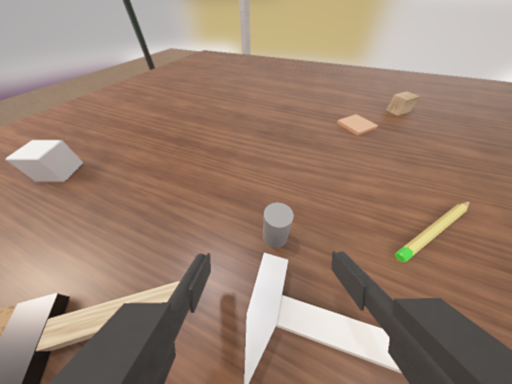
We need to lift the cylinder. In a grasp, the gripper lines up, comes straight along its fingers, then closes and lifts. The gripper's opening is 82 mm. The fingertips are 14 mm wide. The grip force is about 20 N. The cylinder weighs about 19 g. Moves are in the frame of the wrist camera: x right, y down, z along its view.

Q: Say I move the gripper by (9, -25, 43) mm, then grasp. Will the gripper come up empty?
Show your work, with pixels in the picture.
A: Open fingertips: (231, 216) and (321, 215)
Their height above the table: 31 mm
Way in: clear.
The fingers overlap it by 19 mm from their tips.
Width at the pads: 24 mm
Once gripped, the pads press on it head-on.
Weight: about 19 g
Center of mass: (276, 226)
The pads can hold that.
Answer: No

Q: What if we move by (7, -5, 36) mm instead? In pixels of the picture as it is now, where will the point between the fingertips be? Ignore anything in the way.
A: (275, 239)

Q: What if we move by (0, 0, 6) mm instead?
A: (270, 257)

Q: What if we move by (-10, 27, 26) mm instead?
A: (256, 280)

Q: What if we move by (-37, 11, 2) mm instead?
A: (217, 276)
